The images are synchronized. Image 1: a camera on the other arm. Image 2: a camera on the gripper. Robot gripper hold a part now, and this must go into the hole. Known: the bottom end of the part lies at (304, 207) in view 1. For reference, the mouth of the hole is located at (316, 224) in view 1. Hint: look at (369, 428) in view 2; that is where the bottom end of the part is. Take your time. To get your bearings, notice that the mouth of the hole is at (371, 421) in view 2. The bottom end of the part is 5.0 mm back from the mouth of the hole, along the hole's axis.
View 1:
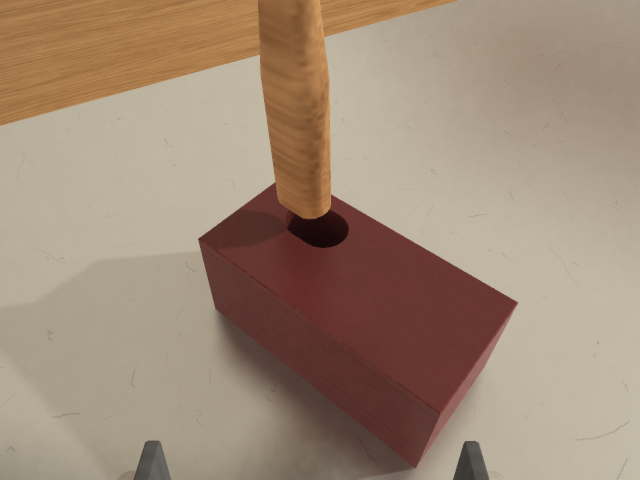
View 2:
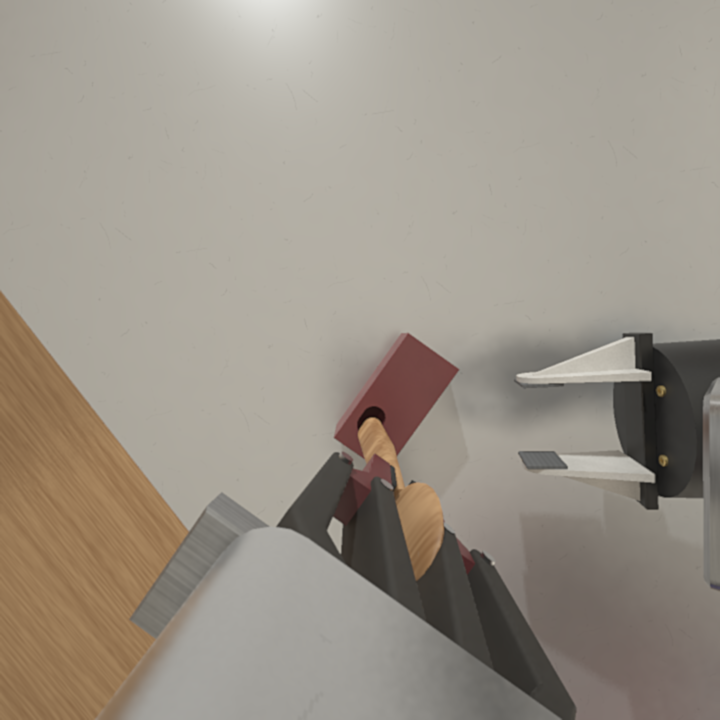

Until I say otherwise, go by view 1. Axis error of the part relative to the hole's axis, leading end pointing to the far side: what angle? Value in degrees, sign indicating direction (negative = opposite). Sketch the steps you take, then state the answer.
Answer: Leading end at (304, 207)
50 mm back along its center line: (293, 58)
If it were straight, that would be at (302, 48)
The difference has a component of 9.3 px to the near side
At about 2.26 px/mm, that's 9.3 / 2.26 = 4.1 mm
Its back end leans asin(4.1 / 50) = 5° that way, so its leading end points to the far side
Final answer: +5
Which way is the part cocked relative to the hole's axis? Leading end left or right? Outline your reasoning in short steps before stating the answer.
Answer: Leading end at (304, 207)
50 mm back along its center line: (293, 58)
If it were straight, that would be at (302, 48)
The difference has a component of 9.4 px left
At about 4.52 px/mm, that's 9.4 / 4.52 = 2.1 mm
Its back end leans asin(2.1 / 50) = 2° that way, so its leading end points right
Final answer: Right
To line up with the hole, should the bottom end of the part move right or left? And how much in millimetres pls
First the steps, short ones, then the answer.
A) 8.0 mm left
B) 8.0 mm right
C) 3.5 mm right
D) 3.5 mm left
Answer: Leading end at (304, 207), hole at (316, 224)
Gap along the axis ≈ 5.0 mm
Pushed straight in, it lands at (304, 219)
Its miss has a component of 11.4 px left
Scale that way ≈ 3.3 px/mm
Offset = 11.4 / 3.3 = 3.5 mm
Final answer: C
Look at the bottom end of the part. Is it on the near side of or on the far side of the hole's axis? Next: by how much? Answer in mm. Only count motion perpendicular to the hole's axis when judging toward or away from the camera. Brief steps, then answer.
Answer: View 1: leading end at (304, 207), hole at (316, 224)
View 2: leading end at (369, 428), hole at (371, 421)
Let g be the gap along the axis, d the offset away from view 1's camera, and s the offset to the right in view 1
s ≈ -3.4 mm
In view 1 it looks 4.8 mm out along the axis: 0.69 g + 0.72 d + 0.01 s = 4.8
In view 2 it looks -2.2 mm across the axis (right is positive): -1.0 d + 0.08 s = -2.2
Solving: g = 5.0 mm, d = 1.9 mm
Final answer: 1.9 mm to the far side
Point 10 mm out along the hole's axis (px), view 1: (316, 200)
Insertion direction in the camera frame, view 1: [-0.02, 0.67, 0.74]
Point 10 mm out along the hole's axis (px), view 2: (371, 425)
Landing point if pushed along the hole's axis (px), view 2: (368, 426)
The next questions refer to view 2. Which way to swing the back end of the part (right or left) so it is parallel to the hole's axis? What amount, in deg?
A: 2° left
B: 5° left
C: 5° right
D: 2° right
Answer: B
